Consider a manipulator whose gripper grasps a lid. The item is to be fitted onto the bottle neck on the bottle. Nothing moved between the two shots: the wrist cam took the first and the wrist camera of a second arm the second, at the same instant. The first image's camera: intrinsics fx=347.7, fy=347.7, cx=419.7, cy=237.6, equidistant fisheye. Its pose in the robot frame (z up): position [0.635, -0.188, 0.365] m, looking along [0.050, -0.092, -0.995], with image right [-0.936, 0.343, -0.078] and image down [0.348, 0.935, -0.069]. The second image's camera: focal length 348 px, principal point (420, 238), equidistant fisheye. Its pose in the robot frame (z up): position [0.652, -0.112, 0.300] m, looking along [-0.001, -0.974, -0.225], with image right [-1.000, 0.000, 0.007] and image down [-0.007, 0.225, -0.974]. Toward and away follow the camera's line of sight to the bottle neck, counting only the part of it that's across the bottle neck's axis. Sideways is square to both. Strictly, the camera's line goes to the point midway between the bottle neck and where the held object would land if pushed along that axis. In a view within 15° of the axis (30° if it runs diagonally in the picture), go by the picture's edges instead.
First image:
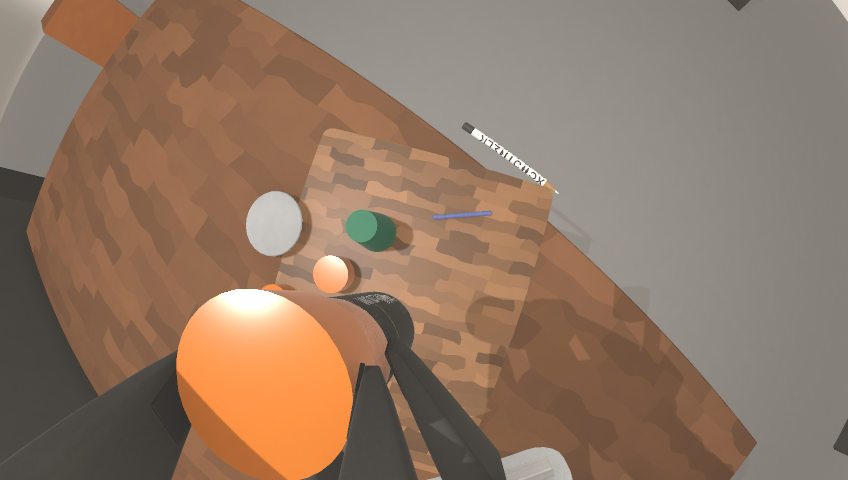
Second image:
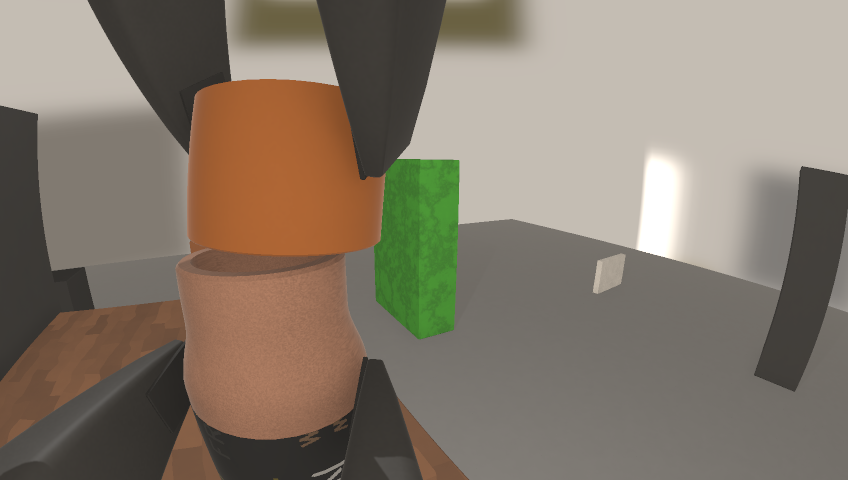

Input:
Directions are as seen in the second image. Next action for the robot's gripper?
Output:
Tilt the lid's tail end 5 degrees to the left, pivoting on its leading end. Shift the lid 5.2 mm to the left and 1.1 mm toward the viewer. Then push it straight on.
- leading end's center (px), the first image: (300, 366)
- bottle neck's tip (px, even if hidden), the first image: (296, 378)
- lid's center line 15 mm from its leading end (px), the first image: (275, 379)
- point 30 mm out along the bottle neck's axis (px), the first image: (230, 415)
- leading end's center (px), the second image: (284, 233)
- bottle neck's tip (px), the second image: (259, 253)
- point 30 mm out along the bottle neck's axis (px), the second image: (256, 97)
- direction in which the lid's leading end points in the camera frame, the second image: [-0.09, 0.98, 0.16]
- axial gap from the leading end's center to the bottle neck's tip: 3.3 mm
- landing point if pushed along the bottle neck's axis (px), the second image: (285, 250)
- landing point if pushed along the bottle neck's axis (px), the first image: (305, 363)
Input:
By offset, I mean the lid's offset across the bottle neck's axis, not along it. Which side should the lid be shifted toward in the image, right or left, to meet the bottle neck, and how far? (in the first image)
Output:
Left, 2.9 mm
